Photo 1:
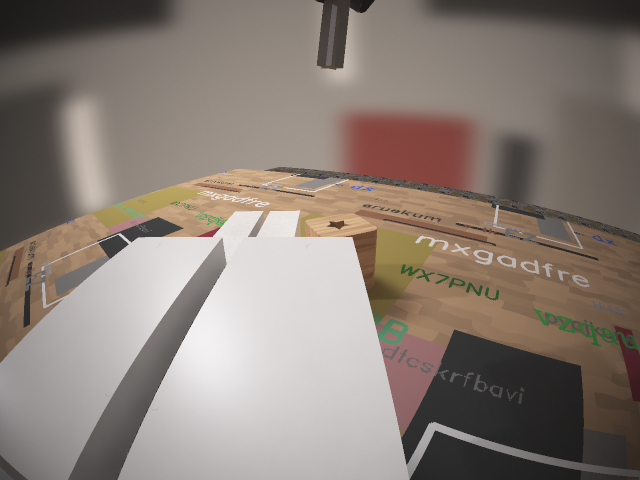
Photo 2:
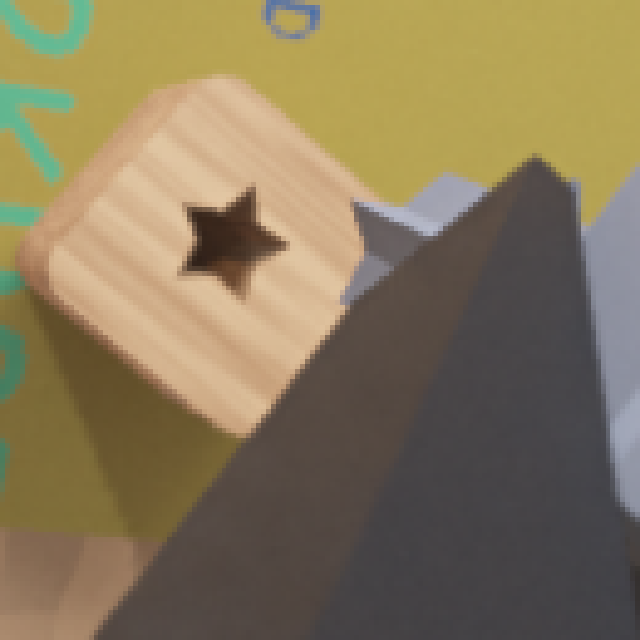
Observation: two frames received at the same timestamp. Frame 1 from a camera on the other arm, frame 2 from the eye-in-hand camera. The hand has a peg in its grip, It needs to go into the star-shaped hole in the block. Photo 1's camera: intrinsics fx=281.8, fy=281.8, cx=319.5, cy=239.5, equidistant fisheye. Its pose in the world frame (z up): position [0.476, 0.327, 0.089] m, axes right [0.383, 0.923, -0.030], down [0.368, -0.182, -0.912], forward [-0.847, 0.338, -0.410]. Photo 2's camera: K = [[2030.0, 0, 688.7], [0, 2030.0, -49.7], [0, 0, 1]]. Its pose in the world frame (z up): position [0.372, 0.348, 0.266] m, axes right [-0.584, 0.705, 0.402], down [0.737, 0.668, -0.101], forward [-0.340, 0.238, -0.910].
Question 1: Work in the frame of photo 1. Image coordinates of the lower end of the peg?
(329, 67)
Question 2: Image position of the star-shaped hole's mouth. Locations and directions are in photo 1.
(337, 224)
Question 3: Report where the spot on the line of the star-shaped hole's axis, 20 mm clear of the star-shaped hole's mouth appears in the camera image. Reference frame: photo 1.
(337, 188)
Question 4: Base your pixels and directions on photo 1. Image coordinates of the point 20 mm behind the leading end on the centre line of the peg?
(333, 29)
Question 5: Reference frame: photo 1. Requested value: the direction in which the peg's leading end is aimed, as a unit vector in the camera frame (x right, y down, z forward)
[-0.09, 0.90, 0.43]
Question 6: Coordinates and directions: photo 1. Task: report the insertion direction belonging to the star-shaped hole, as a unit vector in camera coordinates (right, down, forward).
[0.03, 0.91, 0.41]
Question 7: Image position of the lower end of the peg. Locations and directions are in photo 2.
(411, 253)
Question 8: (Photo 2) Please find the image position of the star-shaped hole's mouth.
(230, 243)
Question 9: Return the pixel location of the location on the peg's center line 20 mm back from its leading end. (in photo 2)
(504, 300)
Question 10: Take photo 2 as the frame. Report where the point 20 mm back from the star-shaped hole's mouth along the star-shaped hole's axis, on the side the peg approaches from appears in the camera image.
(268, 249)
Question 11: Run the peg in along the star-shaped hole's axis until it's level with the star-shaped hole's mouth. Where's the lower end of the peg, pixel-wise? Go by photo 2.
(210, 228)
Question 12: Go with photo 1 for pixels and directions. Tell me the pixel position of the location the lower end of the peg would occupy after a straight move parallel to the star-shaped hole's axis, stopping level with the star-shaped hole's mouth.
(333, 225)
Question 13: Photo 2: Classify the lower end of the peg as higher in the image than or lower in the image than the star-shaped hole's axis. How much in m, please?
0.0017 m higher
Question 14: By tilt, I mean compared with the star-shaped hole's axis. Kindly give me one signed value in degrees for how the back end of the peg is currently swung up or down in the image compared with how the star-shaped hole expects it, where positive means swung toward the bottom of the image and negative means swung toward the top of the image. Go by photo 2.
+7°
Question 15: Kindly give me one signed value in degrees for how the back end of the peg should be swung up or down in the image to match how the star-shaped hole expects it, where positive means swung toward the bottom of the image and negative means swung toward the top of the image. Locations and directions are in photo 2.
-7°
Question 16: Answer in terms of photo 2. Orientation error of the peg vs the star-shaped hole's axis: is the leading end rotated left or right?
Left
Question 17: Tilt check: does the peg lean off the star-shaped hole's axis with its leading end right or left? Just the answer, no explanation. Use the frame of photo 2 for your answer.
Left
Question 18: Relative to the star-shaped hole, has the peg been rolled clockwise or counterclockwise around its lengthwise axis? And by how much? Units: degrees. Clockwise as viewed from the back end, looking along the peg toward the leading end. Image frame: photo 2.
0°
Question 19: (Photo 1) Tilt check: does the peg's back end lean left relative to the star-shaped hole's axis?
No
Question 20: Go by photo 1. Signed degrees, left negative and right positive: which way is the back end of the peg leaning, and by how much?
+7°
